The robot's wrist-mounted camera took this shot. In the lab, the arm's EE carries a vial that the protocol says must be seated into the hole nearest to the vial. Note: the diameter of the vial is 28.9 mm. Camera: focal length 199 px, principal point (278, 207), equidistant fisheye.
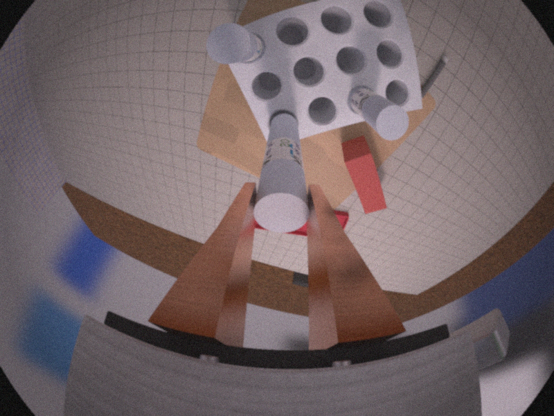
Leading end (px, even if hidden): (284, 126)
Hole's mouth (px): (282, 123)
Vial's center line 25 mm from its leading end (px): (283, 134)
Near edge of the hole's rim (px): (283, 110)
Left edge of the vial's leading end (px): (272, 125)
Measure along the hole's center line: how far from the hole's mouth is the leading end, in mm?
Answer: Unclear from this far: probably 0 to 15 mm. A closer look would help.
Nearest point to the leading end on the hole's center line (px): (282, 124)
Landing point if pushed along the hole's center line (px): (284, 125)
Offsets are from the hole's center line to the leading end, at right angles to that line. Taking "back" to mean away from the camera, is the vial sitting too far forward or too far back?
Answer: too far back
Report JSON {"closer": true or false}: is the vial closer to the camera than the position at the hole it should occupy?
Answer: {"closer": false}
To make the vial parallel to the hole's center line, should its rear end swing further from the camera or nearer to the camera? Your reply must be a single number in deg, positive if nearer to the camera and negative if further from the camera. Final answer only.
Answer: 0
